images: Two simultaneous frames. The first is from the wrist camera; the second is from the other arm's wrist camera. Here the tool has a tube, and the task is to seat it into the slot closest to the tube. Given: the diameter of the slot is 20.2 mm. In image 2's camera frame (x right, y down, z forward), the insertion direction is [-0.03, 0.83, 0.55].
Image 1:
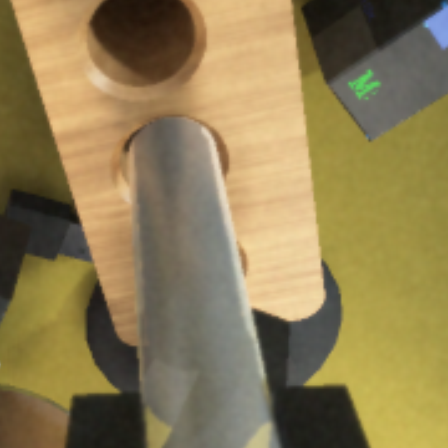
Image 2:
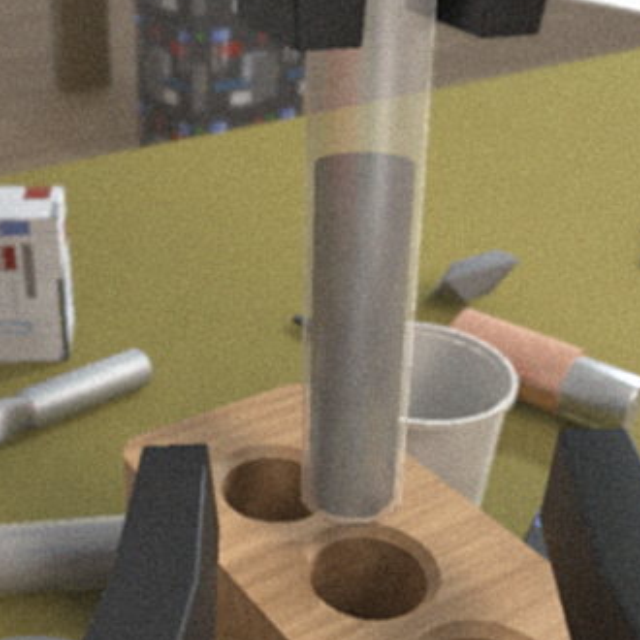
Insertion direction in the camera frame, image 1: [0.02, -0.70, 0.71]
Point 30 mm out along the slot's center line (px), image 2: [388, 421]
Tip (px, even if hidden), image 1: [171, 155]
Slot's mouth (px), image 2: [368, 568]
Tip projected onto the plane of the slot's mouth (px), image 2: [346, 538]
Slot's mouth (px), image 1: [169, 166]
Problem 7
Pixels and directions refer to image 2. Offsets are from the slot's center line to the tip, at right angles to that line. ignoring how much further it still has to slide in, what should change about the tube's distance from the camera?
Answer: make it closer
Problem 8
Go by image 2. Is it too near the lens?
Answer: No
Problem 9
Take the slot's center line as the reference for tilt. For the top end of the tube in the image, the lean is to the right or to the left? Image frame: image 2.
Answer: left
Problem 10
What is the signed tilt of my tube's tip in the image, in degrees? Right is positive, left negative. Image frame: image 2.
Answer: 3.7°
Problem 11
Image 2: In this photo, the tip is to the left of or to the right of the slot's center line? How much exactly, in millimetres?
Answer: 4.4 mm left
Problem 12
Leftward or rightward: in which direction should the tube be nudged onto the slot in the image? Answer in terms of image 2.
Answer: Rightward
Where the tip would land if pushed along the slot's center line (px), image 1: [169, 131]
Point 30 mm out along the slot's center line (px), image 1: [178, 260]
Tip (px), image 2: [350, 501]
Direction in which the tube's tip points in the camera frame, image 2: [0.02, 0.89, 0.45]
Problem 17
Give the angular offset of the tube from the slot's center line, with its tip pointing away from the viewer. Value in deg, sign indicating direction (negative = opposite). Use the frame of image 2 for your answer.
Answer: -5.9
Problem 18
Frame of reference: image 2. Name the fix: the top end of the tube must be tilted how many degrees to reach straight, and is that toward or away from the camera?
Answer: 5.9 degrees toward the camera
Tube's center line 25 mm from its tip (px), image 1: [180, 221]
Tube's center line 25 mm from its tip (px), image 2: [356, 367]
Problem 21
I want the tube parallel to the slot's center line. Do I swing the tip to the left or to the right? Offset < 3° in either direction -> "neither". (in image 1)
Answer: neither
